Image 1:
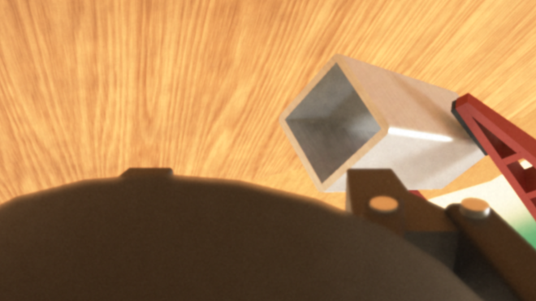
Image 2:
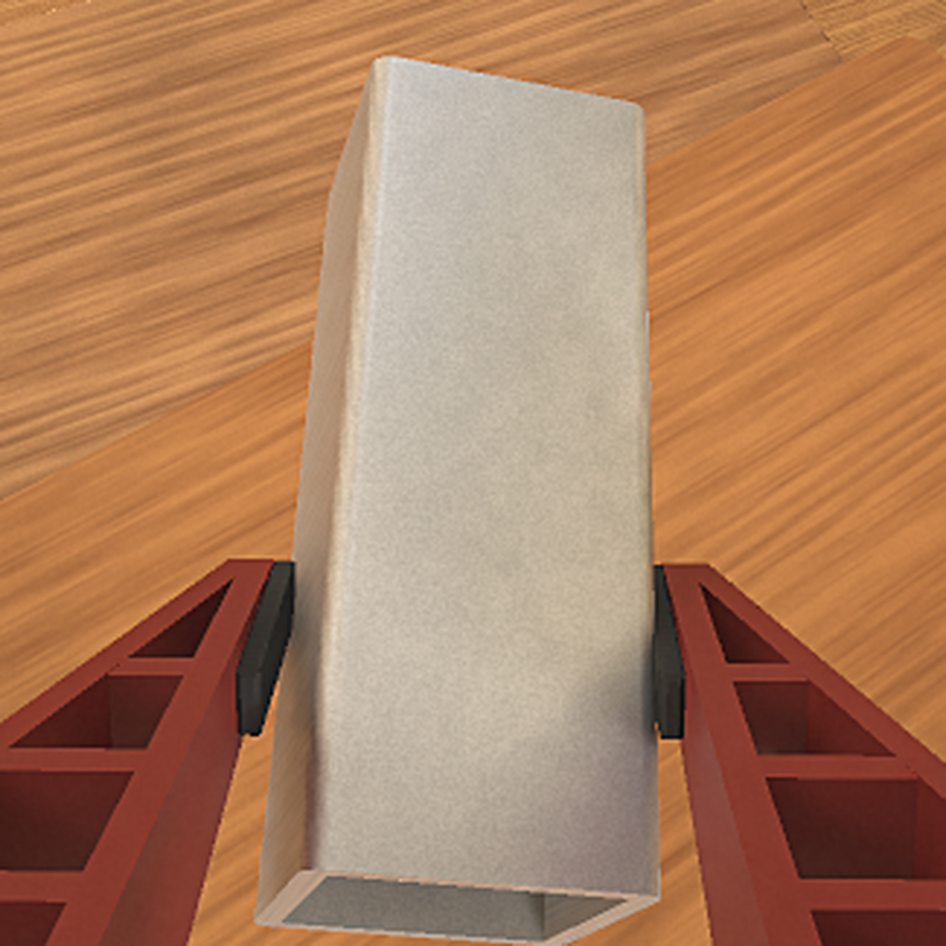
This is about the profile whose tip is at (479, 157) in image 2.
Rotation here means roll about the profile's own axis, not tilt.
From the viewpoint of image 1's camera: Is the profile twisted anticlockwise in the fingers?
yes

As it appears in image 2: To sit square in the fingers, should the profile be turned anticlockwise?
yes

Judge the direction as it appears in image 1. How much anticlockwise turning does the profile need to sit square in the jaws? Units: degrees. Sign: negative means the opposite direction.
-15

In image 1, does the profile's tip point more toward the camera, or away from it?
toward

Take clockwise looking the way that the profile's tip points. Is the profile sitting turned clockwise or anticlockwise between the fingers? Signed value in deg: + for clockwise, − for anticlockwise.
15
